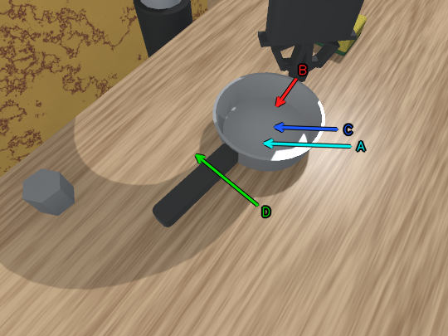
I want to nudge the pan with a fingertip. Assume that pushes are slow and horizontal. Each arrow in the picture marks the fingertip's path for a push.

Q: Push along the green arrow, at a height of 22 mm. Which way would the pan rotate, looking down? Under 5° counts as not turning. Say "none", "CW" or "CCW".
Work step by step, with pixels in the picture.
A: The push goes from (257, 204) to (196, 155).
In the picture, it goes mostly left.
The center of mass is at (262, 129). Projected to the push's height, it's at (262, 124).
The push's line passes below the center of mass.
Pushing left, below the center of mass, turns it clockwise.
Answer: CW
